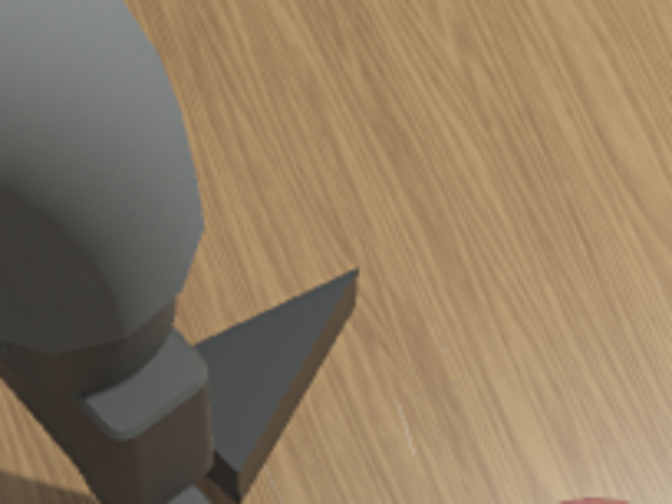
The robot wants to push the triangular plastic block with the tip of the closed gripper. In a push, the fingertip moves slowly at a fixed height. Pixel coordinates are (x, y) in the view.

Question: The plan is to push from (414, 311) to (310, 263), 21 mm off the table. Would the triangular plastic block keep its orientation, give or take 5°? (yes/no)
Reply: no
